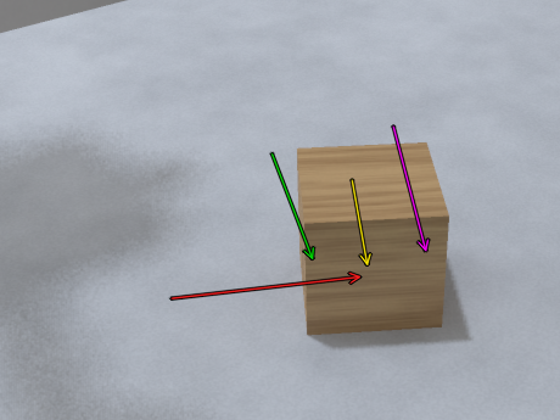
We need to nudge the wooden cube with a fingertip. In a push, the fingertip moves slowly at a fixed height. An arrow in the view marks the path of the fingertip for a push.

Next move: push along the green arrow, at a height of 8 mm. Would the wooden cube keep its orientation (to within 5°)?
No
